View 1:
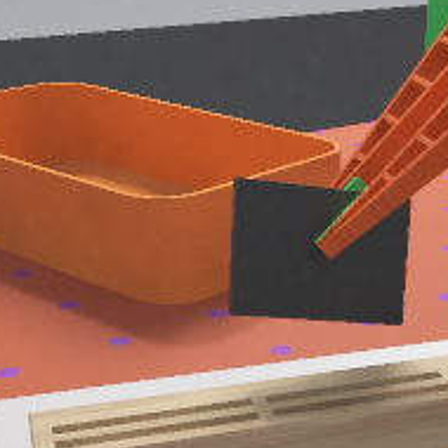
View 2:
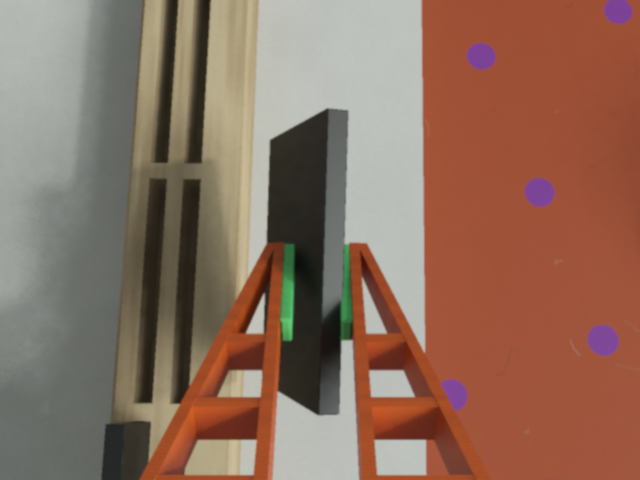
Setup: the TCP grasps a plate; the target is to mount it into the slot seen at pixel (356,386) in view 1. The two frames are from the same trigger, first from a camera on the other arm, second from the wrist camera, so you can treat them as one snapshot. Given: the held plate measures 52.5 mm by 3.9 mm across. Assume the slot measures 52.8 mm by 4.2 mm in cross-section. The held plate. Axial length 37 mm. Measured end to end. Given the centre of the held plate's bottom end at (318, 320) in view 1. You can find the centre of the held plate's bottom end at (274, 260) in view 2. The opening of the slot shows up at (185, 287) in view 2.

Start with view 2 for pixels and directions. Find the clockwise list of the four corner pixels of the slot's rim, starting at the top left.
(183, 178), (200, 179), (188, 404), (169, 404)

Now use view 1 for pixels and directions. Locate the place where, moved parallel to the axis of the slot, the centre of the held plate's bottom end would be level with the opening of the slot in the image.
(318, 357)

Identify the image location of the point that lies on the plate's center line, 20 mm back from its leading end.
(322, 250)

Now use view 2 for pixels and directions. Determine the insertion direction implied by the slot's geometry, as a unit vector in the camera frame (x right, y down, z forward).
[0.00, 0.21, 0.98]

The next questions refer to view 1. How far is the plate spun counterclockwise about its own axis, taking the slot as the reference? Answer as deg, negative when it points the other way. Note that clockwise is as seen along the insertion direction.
1

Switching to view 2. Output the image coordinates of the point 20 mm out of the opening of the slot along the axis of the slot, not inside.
(169, 273)

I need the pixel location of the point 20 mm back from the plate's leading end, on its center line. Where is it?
(302, 260)

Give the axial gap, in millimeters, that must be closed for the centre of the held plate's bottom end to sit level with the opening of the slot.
12.1 mm

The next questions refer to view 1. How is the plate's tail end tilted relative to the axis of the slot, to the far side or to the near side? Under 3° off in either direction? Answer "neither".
far side

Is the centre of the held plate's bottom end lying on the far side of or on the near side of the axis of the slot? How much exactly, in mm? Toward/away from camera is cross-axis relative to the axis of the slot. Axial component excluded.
far side, 18.7 mm

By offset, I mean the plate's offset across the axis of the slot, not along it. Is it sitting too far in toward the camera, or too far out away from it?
Too far out away from it

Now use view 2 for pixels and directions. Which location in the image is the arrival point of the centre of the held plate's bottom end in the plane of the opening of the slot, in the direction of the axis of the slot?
(277, 269)

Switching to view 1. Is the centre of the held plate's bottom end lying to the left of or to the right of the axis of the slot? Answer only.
left

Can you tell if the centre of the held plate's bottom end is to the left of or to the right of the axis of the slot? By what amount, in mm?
left, 10.9 mm

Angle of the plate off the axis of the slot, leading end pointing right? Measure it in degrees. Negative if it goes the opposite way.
-4

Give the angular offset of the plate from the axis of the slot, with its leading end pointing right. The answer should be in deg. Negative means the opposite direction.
-4

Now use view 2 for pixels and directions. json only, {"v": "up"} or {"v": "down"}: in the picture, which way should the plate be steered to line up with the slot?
{"v": "down"}

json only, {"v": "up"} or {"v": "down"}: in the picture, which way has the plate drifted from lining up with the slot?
{"v": "up"}
